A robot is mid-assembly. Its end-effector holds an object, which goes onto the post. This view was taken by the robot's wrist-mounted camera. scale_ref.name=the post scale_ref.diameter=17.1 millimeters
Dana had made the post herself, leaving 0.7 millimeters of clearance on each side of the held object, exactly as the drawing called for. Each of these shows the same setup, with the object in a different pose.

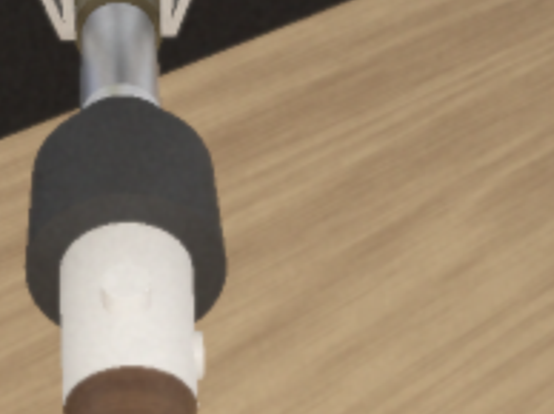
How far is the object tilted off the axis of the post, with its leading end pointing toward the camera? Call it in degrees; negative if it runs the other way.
0
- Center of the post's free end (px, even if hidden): (121,126)

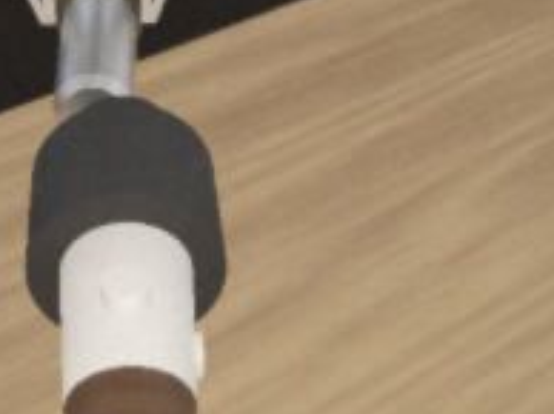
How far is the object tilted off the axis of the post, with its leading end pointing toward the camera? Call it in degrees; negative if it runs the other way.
-2
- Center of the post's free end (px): (93,115)

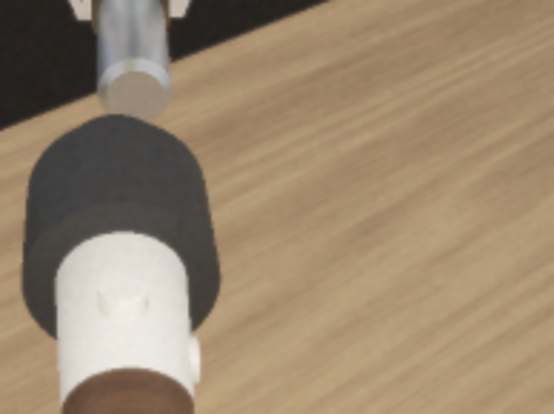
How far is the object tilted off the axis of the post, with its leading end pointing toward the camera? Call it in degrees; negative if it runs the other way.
-3
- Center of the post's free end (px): (135,97)

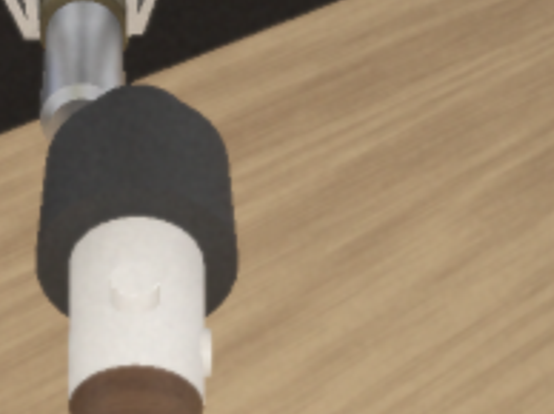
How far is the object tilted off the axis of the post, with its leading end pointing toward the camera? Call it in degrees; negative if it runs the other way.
2
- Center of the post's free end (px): (82,127)

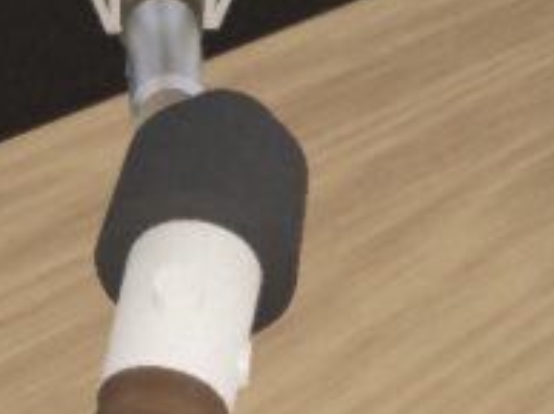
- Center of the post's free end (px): (169,115)

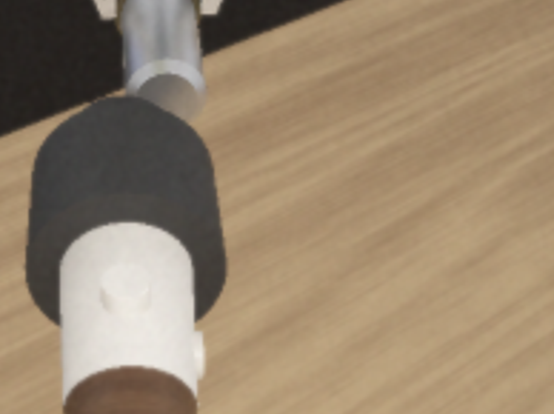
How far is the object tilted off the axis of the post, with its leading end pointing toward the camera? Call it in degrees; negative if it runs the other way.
0
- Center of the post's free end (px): (166,101)

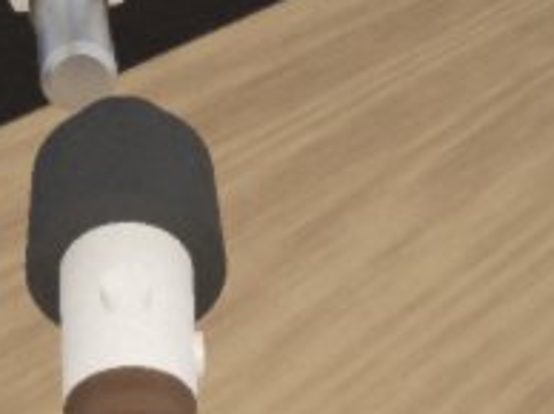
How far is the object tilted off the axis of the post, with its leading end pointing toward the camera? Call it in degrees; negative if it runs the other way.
1
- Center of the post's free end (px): (80,82)

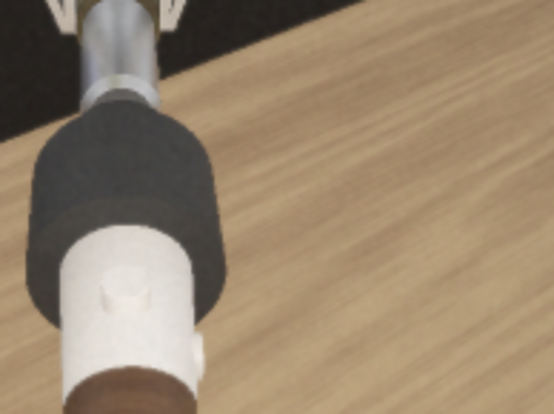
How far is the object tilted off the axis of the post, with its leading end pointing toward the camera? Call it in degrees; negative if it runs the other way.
0
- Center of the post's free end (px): (121,116)
